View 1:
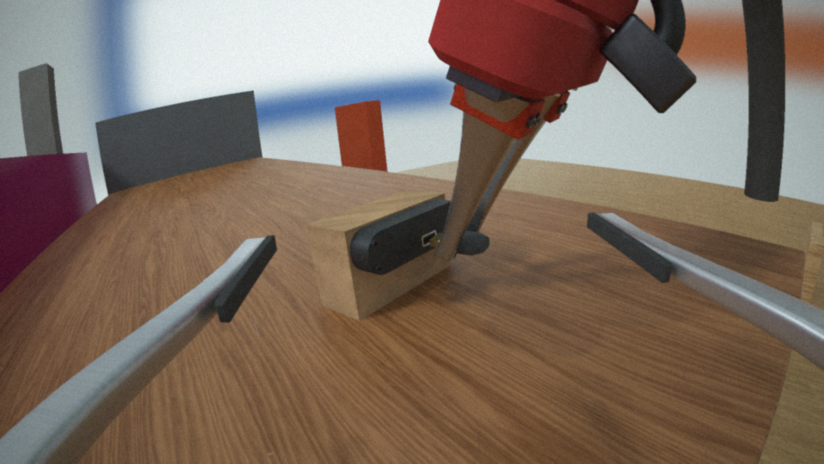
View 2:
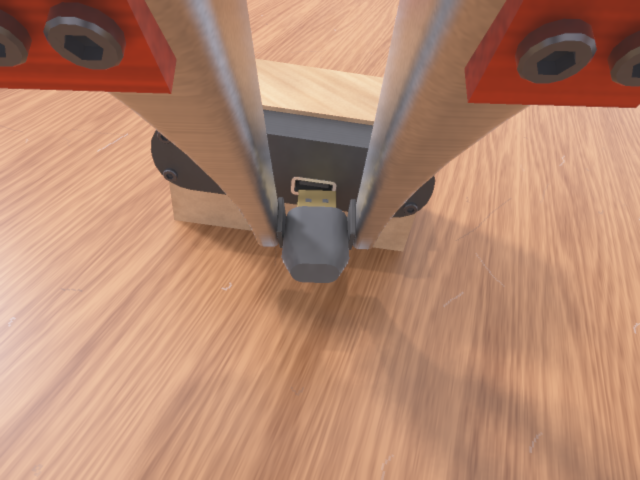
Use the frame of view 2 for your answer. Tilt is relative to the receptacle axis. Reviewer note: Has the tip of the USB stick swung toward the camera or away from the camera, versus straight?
The tip has swung 2° away from the camera.
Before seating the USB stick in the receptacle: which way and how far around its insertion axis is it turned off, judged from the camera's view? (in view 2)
counterclockwise 5°
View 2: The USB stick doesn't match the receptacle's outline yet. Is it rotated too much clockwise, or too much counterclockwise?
It's rotated too much counterclockwise.
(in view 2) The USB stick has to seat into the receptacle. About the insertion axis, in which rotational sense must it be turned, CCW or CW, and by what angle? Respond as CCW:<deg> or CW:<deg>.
CW:5
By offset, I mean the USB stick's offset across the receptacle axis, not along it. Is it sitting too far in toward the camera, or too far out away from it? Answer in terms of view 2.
Too far out away from it
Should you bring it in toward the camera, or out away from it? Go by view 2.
In toward the camera
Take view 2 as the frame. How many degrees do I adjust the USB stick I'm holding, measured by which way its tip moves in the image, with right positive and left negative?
3°
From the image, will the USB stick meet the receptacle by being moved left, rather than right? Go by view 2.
Yes
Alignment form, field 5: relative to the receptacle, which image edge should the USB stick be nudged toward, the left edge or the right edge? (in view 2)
Left edge
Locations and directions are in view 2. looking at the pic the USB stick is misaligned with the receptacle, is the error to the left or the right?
to the right
